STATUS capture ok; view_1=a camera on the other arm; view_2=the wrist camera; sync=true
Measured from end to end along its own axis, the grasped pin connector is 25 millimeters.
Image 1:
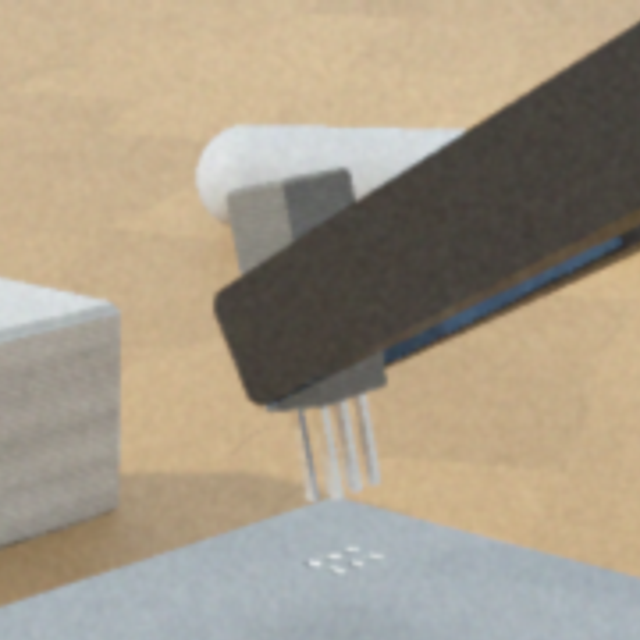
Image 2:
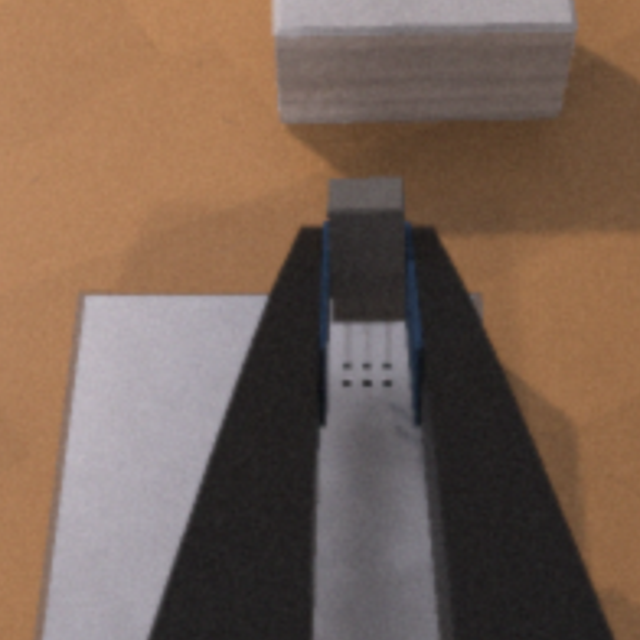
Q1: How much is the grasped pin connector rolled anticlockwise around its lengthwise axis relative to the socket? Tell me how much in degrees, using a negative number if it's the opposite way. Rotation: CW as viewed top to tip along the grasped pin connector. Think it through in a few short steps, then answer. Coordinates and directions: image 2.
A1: Across its tip, its midline runs from (344, 351) to (391, 350)
Matched to the socket, that would run from (344, 351) to (391, 350)
So it's rolled about 0°
Final answer: 0

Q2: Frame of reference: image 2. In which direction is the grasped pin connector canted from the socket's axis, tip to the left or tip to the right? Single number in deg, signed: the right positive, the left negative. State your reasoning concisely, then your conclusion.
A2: Tip at (368, 351)
20 mm back along its center line: (366, 229)
If it were straight, that would be at (370, 264)
The difference has a component of 5.4 px to the left
At about 8.81 px/mm, that's 5.4 / 8.81 = 0.6 mm
Its top leans asin(0.6 / 20) = 2° that way, so its tip points to the right
Final answer: +2

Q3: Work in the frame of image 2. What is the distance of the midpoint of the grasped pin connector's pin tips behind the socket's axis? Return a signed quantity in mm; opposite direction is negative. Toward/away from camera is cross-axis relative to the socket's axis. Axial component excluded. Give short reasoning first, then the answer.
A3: Image 2: tip at (368, 351), socket at (367, 373)
Image 1: tip at (344, 492), socket at (341, 560)
Let g be the gap along the axis, d the offset away from image 2's camera, and s the offset to the right in image 2
s ≈ 0.1 mm
In image 2 it looks 2.8 mm out along the axis: 0.47 g + 0.88 d = 2.8
In image 1 it looks 5.6 mm out along the axis: 0.95 g + 0.19 d + 0.24 s = 5.6
Solving: g = 5.9 mm, d = 0.1 mm
Final answer: +0.1

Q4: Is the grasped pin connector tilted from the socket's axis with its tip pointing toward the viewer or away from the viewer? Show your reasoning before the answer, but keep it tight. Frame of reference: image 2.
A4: If it were straight, the grasped pin connector would be seen about 29° from end-on
It's seen about 45° from end-on
Its top leans 45 - 29 = 16° away from the viewer, so its tip points toward the viewer
Final answer: Toward
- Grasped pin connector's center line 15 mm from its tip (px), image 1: (311, 309)
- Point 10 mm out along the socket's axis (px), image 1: (346, 443)
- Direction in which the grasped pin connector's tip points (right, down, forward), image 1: [0.19, 0.94, 0.30]
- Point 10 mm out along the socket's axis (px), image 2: (368, 334)
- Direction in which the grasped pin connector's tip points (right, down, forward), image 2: [0.02, 0.76, 0.65]
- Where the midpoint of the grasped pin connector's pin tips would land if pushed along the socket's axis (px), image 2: (367, 373)
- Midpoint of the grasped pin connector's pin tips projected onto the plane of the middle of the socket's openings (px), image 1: (341, 560)
